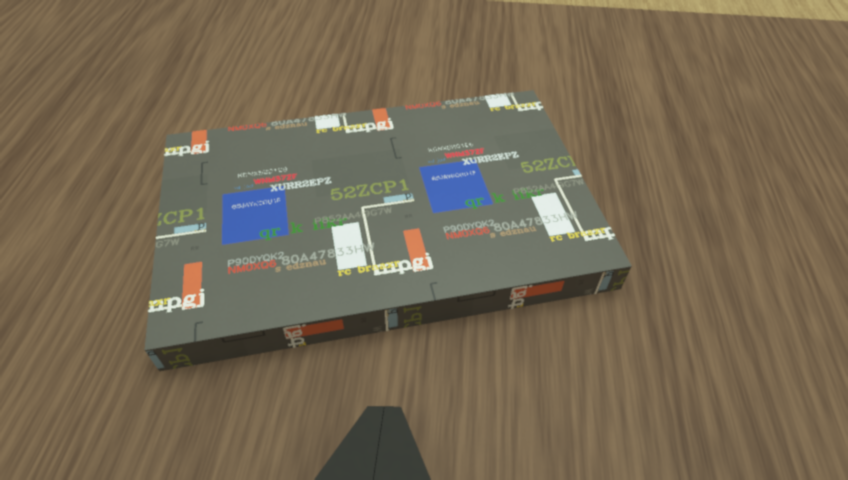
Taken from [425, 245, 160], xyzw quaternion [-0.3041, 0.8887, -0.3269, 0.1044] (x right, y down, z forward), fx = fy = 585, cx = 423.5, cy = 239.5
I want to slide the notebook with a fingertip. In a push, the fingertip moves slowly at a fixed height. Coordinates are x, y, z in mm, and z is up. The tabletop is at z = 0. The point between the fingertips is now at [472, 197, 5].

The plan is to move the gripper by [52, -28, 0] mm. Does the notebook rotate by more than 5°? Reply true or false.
true
